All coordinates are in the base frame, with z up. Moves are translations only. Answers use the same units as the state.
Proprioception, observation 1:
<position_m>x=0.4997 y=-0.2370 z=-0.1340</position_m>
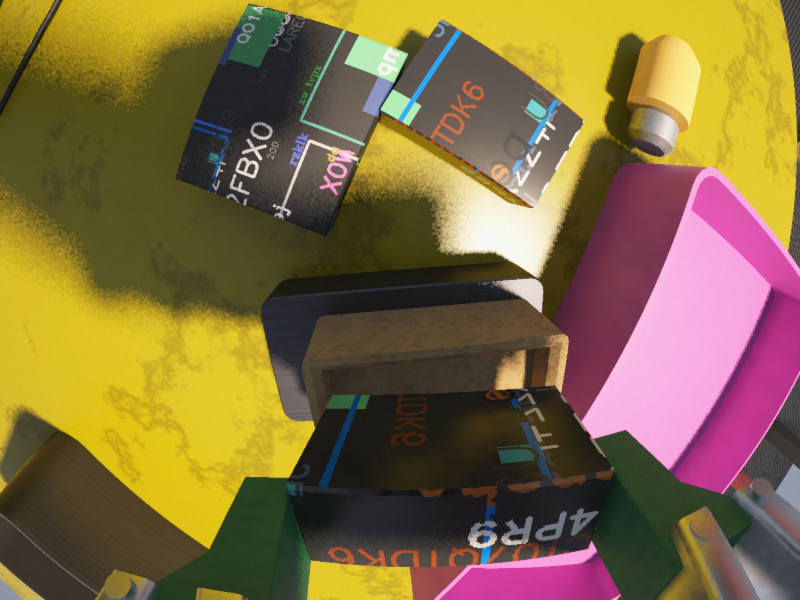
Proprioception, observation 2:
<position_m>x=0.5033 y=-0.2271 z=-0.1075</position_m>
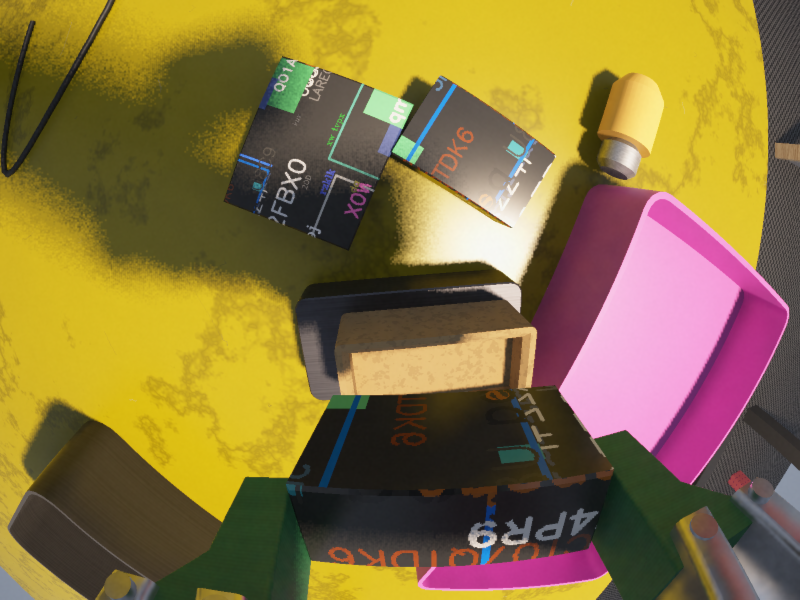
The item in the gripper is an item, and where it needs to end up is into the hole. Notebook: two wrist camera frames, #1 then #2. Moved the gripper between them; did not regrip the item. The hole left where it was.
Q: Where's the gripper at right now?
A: x=0.5033 y=-0.2271 z=-0.1075

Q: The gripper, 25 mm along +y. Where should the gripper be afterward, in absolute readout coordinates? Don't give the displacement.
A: x=0.5033 y=-0.2021 z=-0.1075
